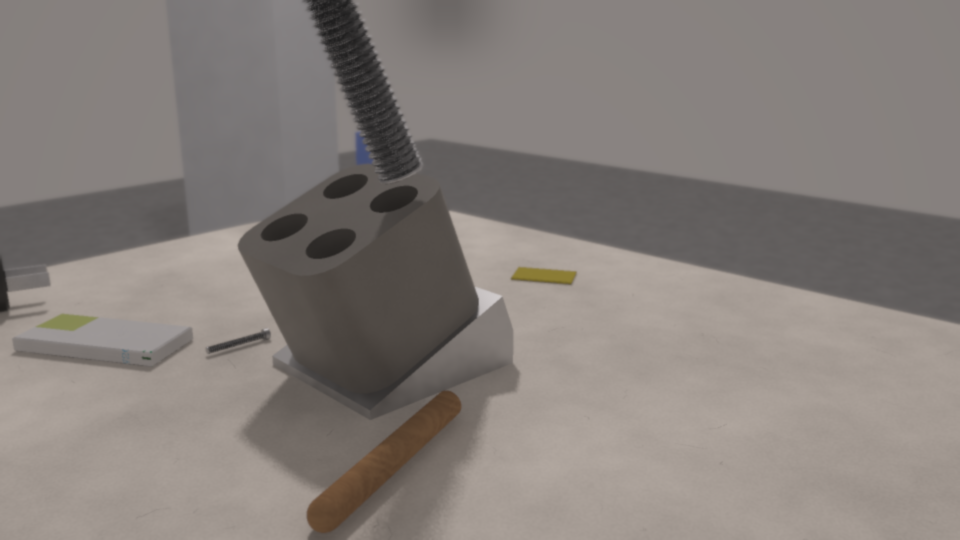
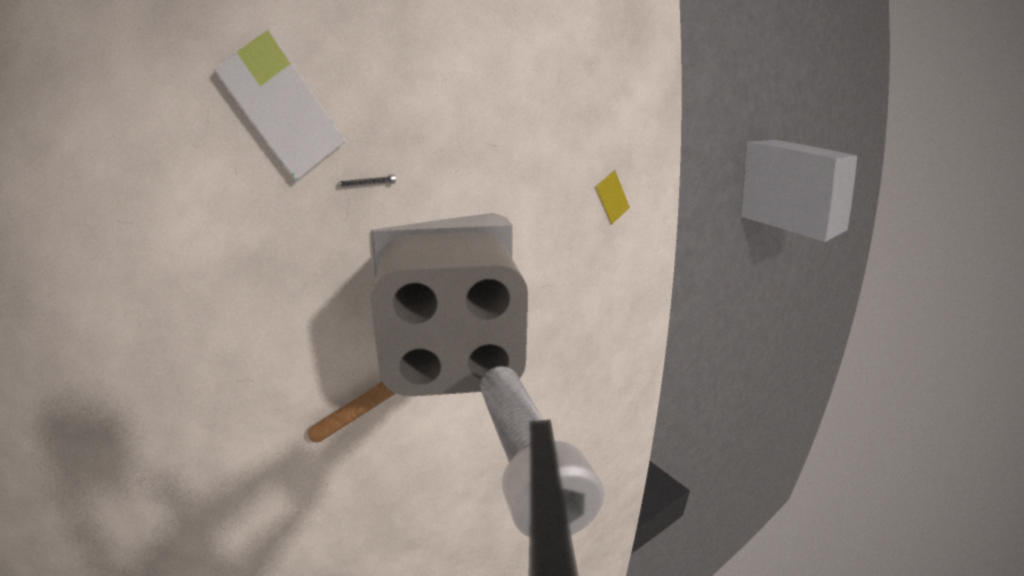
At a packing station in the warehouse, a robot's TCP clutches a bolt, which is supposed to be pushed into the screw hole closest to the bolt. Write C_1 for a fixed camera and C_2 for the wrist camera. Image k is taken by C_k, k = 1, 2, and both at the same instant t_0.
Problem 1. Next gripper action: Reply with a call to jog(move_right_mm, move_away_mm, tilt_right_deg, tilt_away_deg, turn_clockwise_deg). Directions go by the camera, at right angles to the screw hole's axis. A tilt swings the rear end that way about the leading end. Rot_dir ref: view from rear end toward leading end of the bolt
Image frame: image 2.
jog(-1.9, -5.7, -4, 8, 0)
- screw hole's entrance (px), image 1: (393, 198)
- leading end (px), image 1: (401, 174)
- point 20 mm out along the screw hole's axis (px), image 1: (373, 146)
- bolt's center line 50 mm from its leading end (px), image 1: (340, 26)
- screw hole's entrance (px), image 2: (488, 362)
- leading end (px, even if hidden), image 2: (499, 384)
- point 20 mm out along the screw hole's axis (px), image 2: (495, 389)
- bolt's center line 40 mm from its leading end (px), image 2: (523, 434)
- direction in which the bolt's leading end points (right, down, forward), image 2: [-0.22, -0.22, 0.95]
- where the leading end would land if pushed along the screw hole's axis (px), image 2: (496, 372)
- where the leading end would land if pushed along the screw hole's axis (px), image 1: (410, 196)
